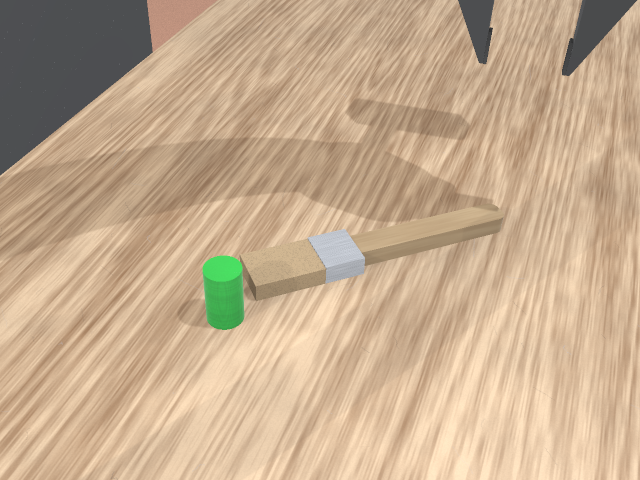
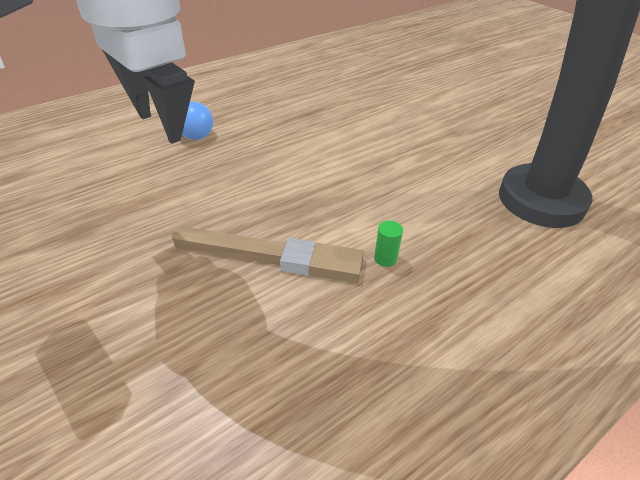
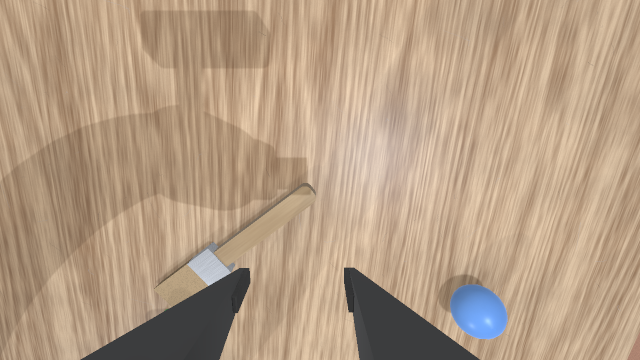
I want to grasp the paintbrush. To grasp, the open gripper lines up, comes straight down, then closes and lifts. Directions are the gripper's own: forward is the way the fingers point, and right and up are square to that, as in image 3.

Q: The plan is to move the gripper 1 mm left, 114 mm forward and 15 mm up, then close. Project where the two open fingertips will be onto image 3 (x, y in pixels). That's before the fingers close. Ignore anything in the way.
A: (281, 182) and (330, 182)

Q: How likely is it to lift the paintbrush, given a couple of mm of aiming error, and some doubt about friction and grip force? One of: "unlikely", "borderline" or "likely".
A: unlikely
